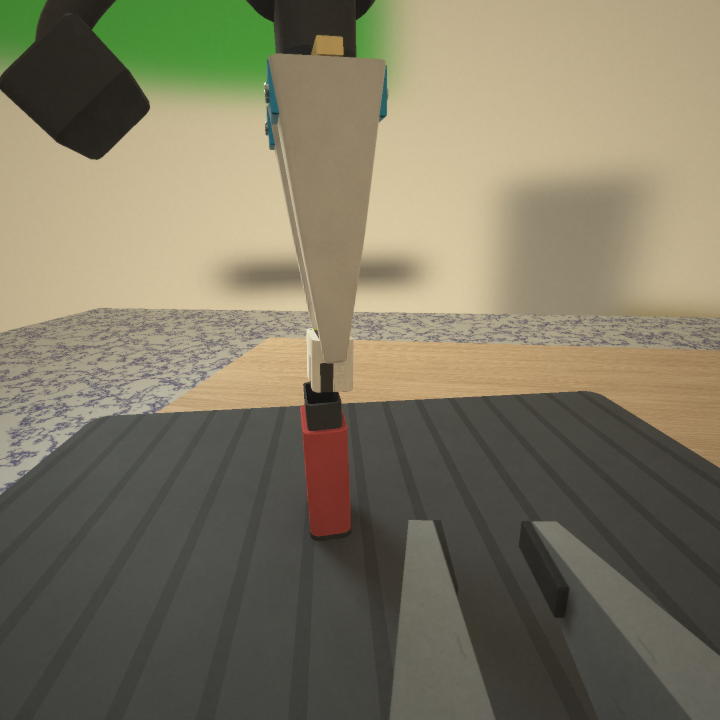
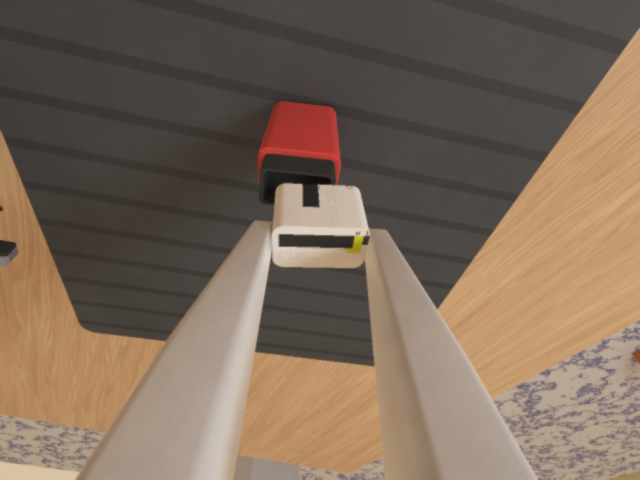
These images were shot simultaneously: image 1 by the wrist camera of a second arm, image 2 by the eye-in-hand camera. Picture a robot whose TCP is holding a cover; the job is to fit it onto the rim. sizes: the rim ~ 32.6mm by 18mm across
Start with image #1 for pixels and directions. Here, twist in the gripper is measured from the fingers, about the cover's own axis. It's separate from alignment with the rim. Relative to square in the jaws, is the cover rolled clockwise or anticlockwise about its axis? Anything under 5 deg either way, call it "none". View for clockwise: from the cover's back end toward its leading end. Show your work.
Across its leading end, its midline runs from (309, 382) to (348, 380)
Square in the fingers, that would run from (309, 382) to (348, 380)
So it's rolled about 0°
Answer: none
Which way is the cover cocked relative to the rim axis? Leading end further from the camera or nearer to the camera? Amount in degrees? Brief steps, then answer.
If it were straight, the cover would be seen about 69° from end-on
It's seen about 72° from end-on
Its back end leans 72 - 69 = 3° further from the camera, so its leading end points nearer to the camera
Answer: nearer, 3 deg
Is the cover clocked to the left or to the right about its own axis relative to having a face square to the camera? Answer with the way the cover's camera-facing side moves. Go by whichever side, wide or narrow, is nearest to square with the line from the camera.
right
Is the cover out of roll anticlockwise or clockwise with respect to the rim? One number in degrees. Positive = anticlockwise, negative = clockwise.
+2
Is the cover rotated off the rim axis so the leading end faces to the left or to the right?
left
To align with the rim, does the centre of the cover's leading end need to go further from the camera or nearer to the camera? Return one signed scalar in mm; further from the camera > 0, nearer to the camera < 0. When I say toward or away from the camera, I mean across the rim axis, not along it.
-9.9
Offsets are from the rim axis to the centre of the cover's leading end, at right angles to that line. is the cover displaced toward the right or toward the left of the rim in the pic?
toward the right
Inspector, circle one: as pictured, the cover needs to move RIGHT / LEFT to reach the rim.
Left
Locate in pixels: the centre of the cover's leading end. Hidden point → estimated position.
(329, 381)
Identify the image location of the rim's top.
(321, 392)
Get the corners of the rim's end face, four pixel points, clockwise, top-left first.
(302, 382), (334, 379), (342, 402), (305, 406)
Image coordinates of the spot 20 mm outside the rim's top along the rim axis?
(319, 356)
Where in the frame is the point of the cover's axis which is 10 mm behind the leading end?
(329, 364)
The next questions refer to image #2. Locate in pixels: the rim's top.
(296, 190)
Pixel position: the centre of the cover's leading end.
(317, 204)
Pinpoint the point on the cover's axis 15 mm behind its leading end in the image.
(318, 227)
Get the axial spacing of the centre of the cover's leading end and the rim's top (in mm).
1.9 mm
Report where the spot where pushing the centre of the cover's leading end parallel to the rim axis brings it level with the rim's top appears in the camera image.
(317, 202)
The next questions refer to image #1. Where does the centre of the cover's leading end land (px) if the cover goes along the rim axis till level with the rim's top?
(329, 384)
